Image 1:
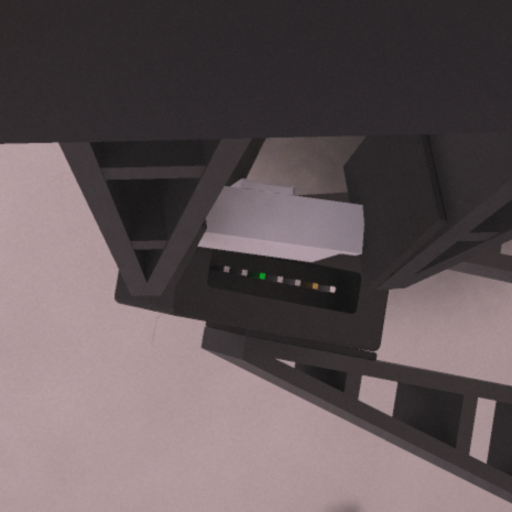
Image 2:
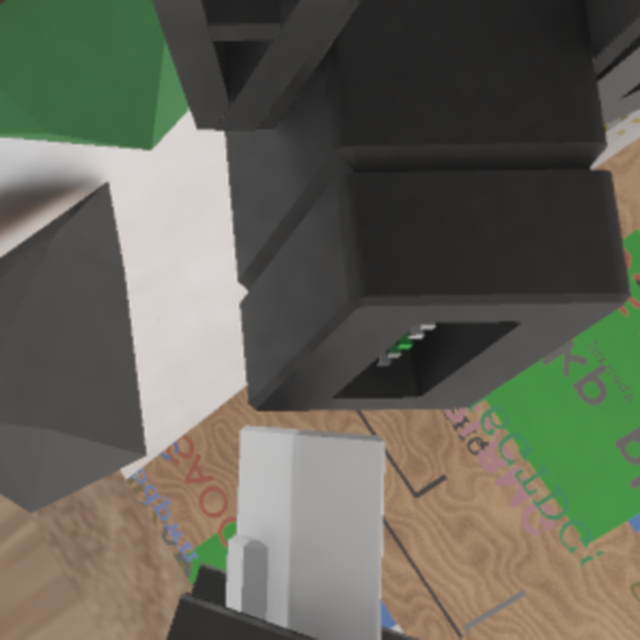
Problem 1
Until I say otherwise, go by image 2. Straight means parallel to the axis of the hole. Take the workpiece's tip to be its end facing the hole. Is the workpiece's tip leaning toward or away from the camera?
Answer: It's leaning toward the camera.
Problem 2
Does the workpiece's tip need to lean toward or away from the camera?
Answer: It needs to lean away from the camera.
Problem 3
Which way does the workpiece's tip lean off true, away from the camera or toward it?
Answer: Toward
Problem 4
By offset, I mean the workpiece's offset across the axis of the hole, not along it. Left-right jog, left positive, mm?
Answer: -6.6 mm
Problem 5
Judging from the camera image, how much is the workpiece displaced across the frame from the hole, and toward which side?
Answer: 6.6 mm toward the left
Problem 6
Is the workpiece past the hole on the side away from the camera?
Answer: Yes
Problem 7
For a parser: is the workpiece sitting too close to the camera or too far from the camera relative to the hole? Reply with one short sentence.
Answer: It is too far from the camera.
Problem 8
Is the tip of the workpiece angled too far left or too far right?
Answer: Too far right
